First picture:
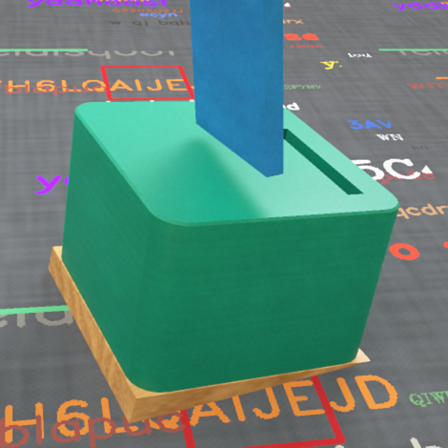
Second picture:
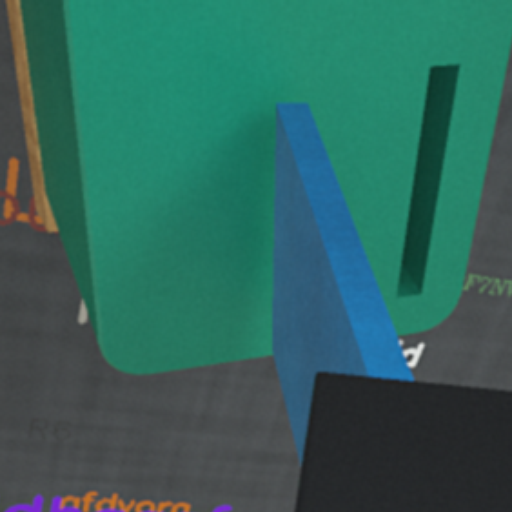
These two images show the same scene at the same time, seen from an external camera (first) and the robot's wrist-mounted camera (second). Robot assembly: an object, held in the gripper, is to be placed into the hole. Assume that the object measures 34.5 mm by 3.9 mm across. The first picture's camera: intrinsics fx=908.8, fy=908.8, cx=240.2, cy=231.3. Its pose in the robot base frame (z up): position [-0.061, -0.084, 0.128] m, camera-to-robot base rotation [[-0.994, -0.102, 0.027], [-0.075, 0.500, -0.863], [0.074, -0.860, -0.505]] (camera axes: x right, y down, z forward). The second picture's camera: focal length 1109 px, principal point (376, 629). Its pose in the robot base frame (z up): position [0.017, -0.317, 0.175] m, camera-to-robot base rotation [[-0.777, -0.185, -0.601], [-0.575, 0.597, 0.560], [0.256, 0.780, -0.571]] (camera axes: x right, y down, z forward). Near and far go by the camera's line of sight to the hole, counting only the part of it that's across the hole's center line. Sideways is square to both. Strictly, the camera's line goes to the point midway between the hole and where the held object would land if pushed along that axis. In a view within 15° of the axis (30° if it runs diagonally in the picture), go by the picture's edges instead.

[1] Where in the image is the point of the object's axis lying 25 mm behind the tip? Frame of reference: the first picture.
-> (233, 30)

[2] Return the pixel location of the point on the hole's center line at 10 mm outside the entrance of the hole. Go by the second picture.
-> (453, 231)

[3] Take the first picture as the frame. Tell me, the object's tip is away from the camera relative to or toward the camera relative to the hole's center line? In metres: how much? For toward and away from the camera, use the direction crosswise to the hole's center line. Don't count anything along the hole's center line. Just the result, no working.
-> Toward, 0.013 m

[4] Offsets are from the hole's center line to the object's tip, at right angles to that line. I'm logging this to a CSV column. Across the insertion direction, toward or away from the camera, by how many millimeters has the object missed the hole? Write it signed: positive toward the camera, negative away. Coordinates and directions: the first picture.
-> 13

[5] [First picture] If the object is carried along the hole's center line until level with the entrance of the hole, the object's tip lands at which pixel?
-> (233, 165)

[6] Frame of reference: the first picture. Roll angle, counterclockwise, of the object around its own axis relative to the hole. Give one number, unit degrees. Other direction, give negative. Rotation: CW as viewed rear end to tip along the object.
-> 0

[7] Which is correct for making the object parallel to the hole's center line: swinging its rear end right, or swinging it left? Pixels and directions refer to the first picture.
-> Right

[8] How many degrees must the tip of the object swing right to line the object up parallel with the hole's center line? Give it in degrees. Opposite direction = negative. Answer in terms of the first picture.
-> -11

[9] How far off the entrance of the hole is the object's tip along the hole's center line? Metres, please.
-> 0.004 m

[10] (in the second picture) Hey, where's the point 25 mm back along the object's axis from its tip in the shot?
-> (319, 340)

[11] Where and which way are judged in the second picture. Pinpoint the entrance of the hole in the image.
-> (425, 190)

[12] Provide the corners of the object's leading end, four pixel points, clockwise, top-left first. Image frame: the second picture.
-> (276, 102), (307, 102), (298, 347), (271, 348)

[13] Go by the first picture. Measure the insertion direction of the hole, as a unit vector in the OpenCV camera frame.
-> [-0.17, 0.87, 0.46]

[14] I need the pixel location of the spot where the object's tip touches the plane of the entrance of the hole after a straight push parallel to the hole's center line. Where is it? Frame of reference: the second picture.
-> (278, 217)

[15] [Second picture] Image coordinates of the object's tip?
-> (288, 235)

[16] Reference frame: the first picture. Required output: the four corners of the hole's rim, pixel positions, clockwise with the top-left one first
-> (272, 128), (287, 128), (364, 193), (347, 194)

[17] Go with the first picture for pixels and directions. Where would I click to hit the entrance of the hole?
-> (315, 159)

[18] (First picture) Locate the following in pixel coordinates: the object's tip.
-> (236, 147)

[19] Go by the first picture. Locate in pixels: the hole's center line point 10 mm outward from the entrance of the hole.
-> (325, 118)

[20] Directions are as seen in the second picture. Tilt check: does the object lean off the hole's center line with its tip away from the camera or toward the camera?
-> Away

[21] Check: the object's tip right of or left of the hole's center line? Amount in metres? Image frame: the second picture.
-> Left, 0.019 m

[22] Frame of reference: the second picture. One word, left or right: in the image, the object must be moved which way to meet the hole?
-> right
